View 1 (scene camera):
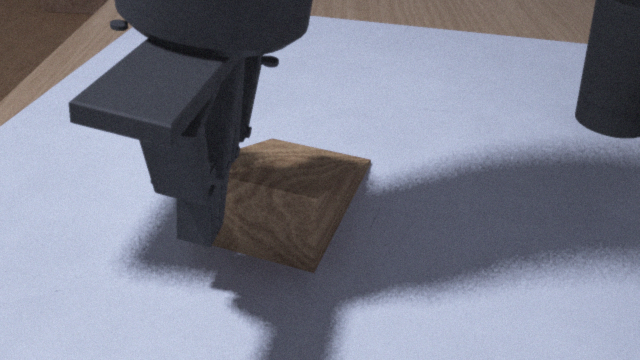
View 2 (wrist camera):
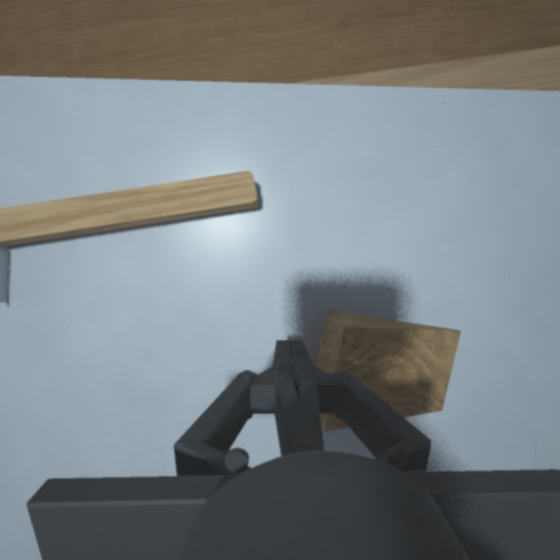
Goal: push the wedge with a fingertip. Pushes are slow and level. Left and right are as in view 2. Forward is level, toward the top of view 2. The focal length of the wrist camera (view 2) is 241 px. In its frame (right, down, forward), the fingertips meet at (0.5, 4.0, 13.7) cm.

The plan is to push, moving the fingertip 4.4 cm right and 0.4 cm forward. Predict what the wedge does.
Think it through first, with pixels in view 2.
The push goes from (289, 351) to (366, 343).
In view 2, it goes mostly right.
The center of mass is at (374, 366). Projected to the push's height, it's at (386, 380).
The push's line passes above the center of mass.
Pushing right, above the center of mass, turns it clockwise.
Answer: It slides, and turns clockwise by about 15° (seen from above).

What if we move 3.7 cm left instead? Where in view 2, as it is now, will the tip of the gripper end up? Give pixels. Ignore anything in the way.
(223, 351)
